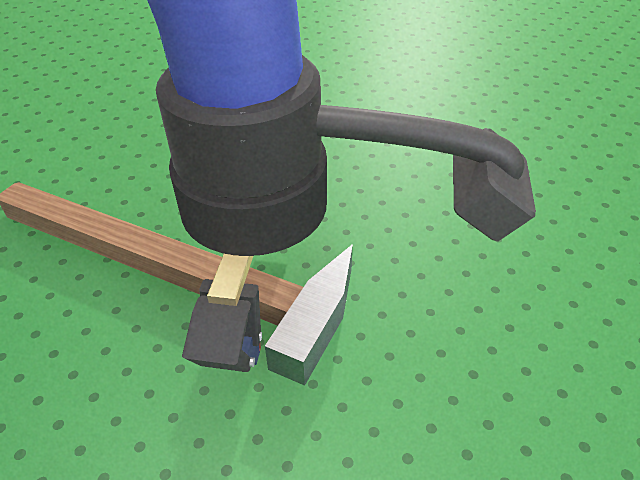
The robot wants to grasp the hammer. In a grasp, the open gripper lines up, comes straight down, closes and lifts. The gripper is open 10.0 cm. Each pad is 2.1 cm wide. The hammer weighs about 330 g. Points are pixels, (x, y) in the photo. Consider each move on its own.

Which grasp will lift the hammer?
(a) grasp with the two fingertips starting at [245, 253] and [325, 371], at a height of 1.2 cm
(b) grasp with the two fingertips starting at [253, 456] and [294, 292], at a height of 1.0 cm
(a)

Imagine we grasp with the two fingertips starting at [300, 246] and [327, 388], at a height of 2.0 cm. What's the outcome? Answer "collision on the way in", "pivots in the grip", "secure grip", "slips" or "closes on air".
secure grip

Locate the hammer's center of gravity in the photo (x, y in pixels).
[285, 305]

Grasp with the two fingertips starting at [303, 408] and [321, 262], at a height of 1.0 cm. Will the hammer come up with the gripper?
Yes.

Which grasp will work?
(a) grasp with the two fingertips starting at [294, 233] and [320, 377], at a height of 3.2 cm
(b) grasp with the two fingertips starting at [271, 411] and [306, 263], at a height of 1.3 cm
(b)

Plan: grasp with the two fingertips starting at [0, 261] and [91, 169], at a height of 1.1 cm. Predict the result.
It swings in the fingers, since they grip too far from its center of mass.

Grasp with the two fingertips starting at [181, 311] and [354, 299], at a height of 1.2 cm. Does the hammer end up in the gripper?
Yes.

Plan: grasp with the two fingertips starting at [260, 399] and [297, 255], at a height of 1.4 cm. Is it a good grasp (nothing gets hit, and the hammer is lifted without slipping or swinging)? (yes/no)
yes
